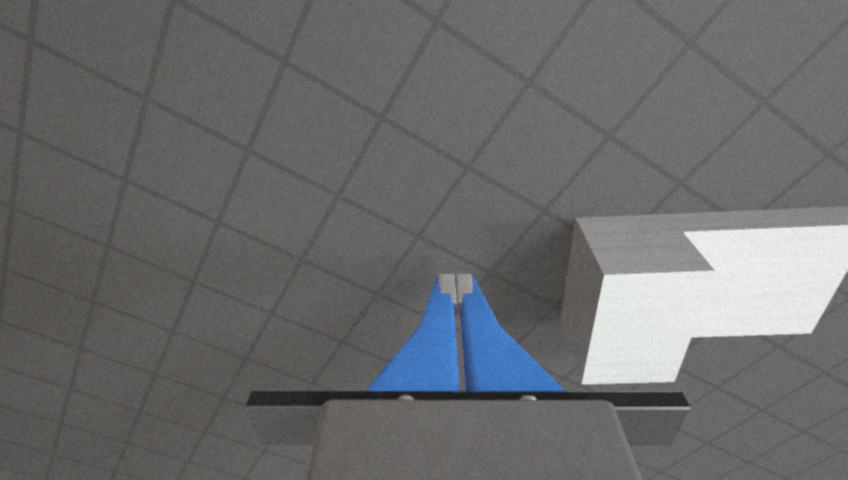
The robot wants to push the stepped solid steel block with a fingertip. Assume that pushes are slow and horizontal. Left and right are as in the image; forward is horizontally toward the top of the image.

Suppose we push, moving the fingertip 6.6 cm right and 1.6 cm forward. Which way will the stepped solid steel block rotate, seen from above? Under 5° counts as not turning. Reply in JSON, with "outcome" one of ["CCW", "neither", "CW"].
{"outcome": "CW"}

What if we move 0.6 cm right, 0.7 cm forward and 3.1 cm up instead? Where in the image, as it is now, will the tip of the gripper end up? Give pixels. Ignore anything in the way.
(477, 323)
